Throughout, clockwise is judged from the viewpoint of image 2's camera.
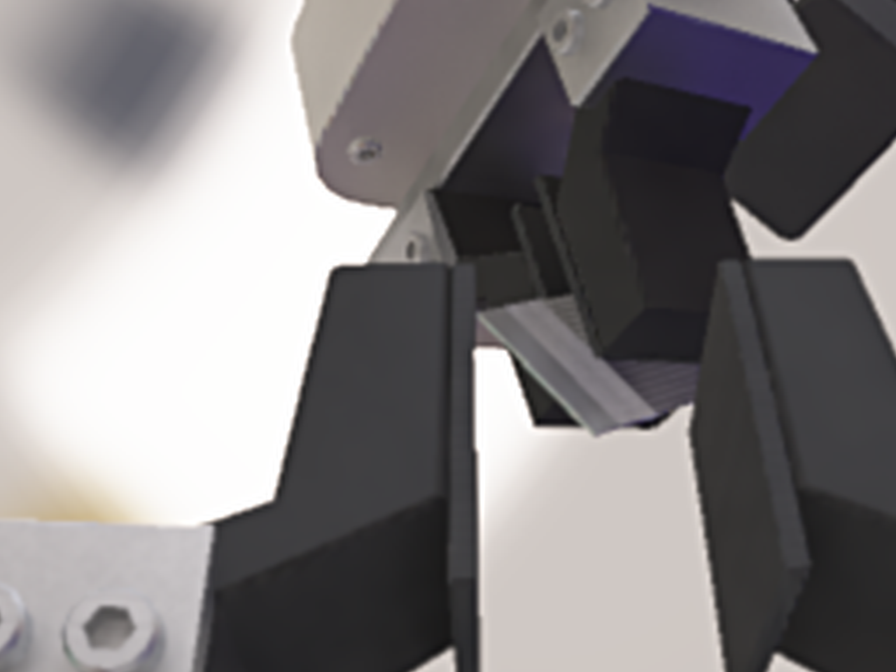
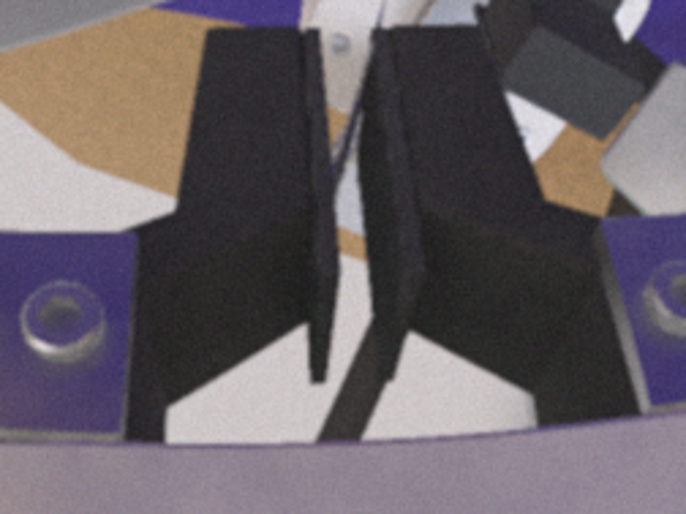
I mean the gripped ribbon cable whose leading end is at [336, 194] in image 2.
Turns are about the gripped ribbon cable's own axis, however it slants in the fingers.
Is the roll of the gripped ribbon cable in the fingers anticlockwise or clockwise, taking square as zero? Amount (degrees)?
18.2° clockwise

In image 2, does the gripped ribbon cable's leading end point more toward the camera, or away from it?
Away
